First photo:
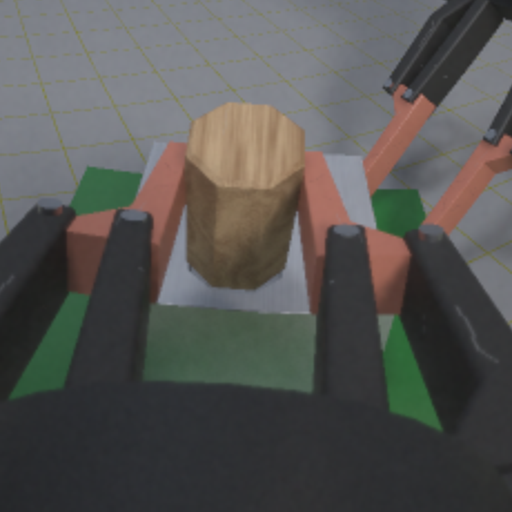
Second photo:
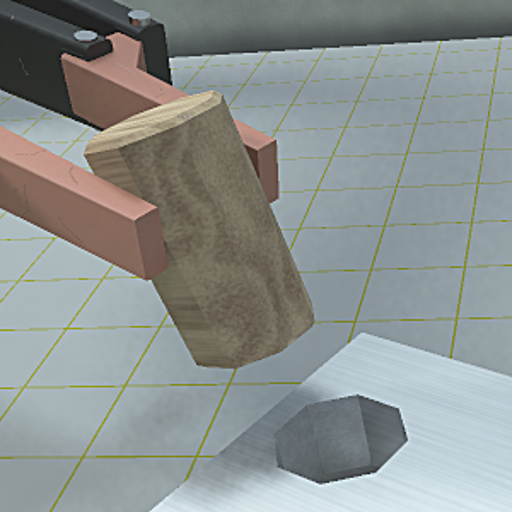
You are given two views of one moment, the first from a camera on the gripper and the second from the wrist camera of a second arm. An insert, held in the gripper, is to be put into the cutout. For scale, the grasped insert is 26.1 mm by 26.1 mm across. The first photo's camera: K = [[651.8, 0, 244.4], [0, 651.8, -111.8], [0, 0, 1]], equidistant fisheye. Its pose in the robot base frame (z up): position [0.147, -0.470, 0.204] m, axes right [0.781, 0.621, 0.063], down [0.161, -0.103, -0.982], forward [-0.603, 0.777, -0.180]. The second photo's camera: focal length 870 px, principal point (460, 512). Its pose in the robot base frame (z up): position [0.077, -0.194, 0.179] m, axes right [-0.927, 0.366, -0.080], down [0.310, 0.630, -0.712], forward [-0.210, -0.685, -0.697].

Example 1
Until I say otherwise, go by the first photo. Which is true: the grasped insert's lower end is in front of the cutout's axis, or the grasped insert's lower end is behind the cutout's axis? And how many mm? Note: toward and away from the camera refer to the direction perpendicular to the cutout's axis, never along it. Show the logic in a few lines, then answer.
The first photo: bottom at (236, 251), cutout at (236, 261)
The second photo: bottom at (258, 338), cutout at (340, 436)
Let g be the gap along the axis, d the offset away from the first photo's camera, and s the offset to the right in the first photo
s ≈ -0.1 mm
In the first photo it looks 2.9 mm out along the axis: 0.73 g + 0.68 d = 2.9
In the second photo it looks 24.0 mm out along the axis: 0.79 g - 0.44 d - 0.43 s = 24.0
Solving: g = 20.5 mm, d = -17.7 mm
Answer: In front, 17.7 mm

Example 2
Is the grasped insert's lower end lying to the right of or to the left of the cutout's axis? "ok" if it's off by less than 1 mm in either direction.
ok

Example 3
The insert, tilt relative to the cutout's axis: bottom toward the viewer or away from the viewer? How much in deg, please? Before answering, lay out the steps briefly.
If it were straight, the insert would be seen about 48° from end-on
It's seen about 33° from end-on
Its top leans 48 - 33 = 15° toward the viewer, so its bottom points away from the viewer
Answer: Away, 15 degrees
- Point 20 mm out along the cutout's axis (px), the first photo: (240, 213)
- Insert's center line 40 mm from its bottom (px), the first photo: (245, 157)
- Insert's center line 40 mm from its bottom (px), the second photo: (167, 149)
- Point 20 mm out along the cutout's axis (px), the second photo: (322, 361)
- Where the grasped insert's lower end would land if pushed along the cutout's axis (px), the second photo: (279, 414)
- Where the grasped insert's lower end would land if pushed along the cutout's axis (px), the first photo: (232, 301)
